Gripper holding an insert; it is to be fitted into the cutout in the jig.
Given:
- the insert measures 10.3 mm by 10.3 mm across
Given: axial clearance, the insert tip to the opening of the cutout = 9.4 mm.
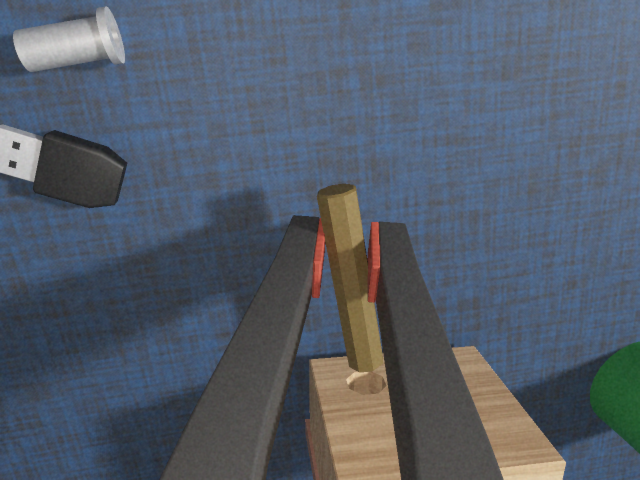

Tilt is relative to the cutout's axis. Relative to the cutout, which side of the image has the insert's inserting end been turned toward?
Right

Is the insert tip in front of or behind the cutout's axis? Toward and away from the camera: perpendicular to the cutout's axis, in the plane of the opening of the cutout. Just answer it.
In front

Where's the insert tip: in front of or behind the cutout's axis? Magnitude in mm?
In front, 3.1 mm

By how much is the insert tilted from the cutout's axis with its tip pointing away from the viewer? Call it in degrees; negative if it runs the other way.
+2.6
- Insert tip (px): x=366, y=362
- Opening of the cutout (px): x=366, y=382
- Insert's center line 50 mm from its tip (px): x=339, y=208
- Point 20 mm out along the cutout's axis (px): x=368, y=326
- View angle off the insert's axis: 54.1°
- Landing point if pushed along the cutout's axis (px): x=365, y=388
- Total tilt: 10.5°
